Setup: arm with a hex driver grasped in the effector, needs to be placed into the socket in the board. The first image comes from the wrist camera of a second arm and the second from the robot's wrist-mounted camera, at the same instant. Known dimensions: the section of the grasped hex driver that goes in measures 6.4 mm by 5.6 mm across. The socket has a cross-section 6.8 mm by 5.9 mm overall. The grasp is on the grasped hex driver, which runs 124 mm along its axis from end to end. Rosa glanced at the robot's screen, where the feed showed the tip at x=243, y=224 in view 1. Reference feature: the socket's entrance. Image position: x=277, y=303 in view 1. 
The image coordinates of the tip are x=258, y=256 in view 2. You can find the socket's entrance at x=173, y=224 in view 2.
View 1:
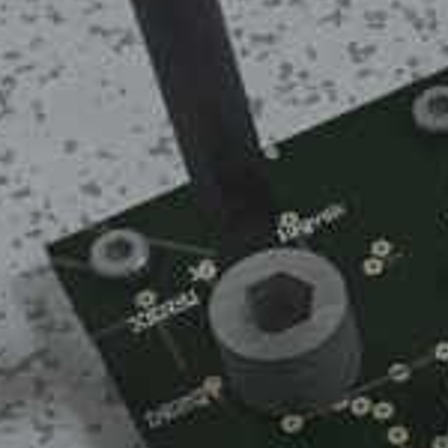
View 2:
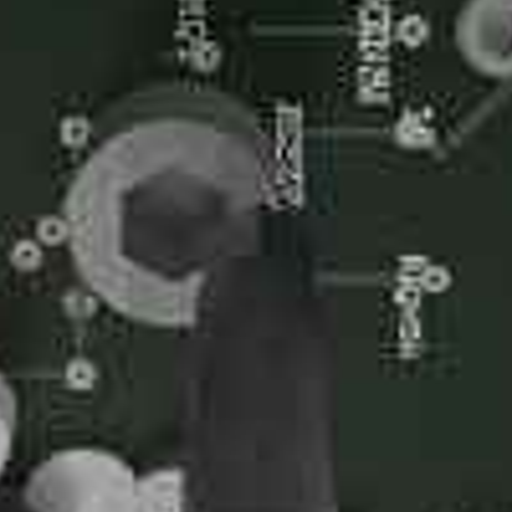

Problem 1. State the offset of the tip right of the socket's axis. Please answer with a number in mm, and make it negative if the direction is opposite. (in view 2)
4.6
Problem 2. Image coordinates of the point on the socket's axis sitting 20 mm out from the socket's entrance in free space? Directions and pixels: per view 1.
x=232, y=154
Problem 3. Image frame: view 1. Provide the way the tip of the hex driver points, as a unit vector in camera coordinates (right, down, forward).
[0.04, 0.59, 0.81]
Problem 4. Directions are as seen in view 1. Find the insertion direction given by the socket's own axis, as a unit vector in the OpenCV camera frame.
[0.04, 0.59, 0.81]
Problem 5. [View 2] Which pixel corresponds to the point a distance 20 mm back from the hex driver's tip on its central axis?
x=258, y=382
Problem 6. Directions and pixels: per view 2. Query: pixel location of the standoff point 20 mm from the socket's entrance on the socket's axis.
x=162, y=341
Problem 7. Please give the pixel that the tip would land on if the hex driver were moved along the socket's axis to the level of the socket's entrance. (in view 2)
x=258, y=225
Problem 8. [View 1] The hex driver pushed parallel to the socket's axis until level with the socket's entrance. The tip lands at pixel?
x=256, y=265
